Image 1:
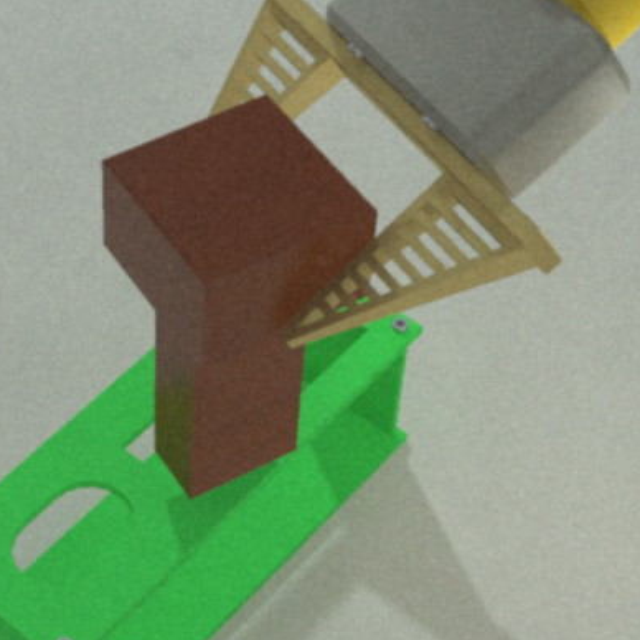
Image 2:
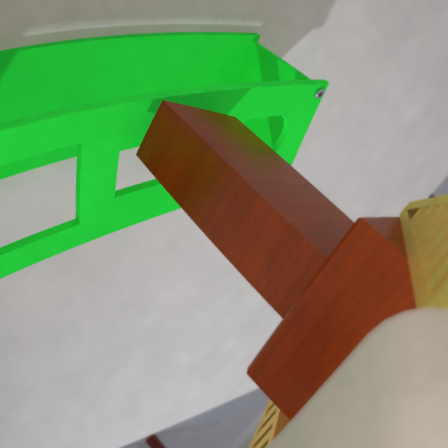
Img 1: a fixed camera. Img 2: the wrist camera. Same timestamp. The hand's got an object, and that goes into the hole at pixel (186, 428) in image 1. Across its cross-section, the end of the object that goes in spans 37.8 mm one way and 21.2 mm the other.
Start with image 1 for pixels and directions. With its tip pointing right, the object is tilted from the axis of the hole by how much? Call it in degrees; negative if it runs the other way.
0

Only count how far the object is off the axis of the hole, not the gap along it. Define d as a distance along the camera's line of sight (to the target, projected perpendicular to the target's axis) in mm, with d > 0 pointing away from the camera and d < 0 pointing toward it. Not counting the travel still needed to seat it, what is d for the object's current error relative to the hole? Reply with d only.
-14.6

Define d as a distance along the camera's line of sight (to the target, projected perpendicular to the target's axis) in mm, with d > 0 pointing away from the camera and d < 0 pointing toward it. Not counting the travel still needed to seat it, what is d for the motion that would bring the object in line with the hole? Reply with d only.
14.6

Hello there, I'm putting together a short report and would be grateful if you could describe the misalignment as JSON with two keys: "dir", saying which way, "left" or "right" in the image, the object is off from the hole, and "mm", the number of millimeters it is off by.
{"dir": "right", "mm": 12.2}

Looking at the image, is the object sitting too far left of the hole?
No

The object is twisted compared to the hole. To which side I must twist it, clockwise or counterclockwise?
Counterclockwise

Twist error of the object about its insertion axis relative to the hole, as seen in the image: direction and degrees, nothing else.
clockwise 19°

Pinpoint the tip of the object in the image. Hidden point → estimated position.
(225, 450)

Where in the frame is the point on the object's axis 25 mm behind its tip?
(227, 398)

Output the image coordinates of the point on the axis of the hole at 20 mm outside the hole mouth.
(187, 387)

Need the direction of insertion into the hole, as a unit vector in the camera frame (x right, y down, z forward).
[0.05, 0.74, 0.67]

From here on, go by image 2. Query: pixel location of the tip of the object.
(188, 133)

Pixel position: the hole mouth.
(159, 163)

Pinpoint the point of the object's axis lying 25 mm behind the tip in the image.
(227, 172)

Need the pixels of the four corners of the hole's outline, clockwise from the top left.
(119, 151), (203, 132), (192, 174), (114, 197)

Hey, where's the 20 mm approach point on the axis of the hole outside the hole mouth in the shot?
(185, 193)

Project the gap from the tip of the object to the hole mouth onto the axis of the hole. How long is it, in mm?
8.8 mm

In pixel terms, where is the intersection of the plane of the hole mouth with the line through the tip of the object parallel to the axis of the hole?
(176, 121)

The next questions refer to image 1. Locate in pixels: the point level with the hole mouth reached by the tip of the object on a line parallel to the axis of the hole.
(224, 467)

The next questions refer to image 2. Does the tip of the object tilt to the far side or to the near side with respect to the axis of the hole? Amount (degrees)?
0°

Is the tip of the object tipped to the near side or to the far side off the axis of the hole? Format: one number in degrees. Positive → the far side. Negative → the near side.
0

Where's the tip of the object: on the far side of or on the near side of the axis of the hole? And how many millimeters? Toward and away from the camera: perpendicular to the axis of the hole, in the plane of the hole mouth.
10.8 mm to the near side

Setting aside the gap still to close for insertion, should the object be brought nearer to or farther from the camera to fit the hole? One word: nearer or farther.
farther
